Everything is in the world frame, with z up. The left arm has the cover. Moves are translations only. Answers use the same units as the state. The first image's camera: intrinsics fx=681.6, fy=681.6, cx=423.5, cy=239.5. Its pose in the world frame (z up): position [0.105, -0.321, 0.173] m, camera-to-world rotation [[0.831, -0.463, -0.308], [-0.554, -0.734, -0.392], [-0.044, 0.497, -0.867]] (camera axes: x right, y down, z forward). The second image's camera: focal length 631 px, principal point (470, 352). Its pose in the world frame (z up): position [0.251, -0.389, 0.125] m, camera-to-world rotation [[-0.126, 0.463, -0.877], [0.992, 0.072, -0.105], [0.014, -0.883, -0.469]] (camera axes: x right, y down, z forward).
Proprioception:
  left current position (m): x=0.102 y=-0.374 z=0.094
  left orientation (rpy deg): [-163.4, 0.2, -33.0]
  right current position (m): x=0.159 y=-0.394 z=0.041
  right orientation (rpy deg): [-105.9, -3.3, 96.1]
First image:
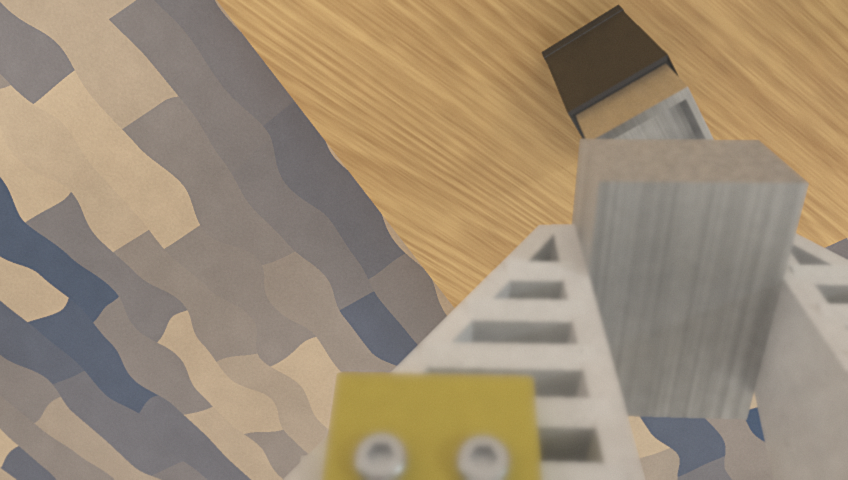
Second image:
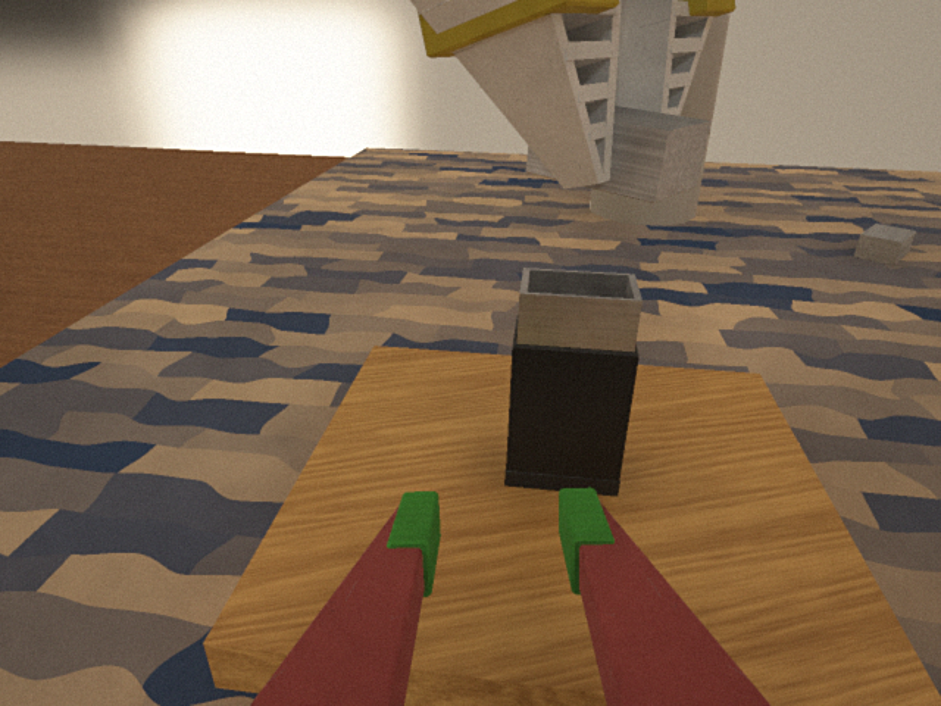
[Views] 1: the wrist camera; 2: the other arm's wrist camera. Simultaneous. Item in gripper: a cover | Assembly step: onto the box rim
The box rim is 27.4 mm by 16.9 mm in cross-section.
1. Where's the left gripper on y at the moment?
-0.374 m
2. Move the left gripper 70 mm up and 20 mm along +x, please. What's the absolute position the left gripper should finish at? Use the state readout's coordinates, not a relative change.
x=0.122 y=-0.374 z=0.164
